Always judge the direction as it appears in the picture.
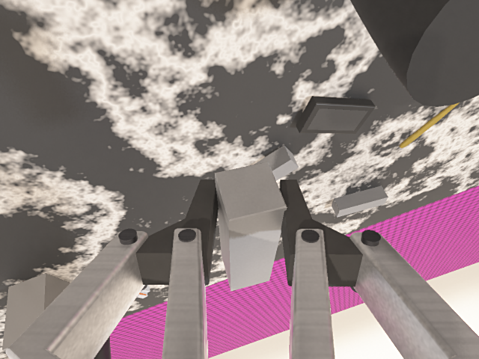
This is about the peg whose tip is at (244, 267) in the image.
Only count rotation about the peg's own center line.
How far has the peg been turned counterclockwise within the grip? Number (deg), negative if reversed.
16
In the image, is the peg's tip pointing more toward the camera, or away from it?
Away
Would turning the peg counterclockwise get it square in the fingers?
No
